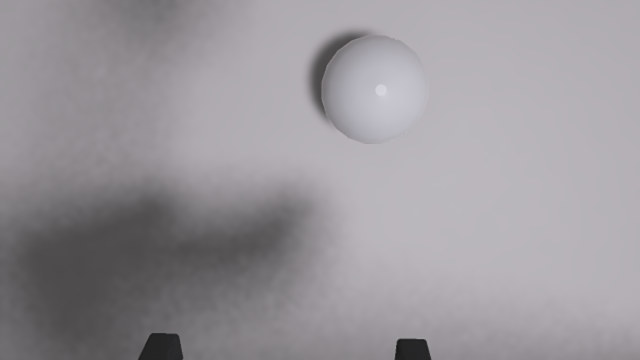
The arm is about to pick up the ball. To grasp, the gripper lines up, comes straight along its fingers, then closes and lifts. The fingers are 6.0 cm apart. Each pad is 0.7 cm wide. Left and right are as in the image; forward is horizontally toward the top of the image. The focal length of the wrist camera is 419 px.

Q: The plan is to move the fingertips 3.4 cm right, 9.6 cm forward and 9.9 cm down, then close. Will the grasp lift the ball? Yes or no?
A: No

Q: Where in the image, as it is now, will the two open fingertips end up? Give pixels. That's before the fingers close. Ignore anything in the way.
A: (313, 38) and (441, 39)
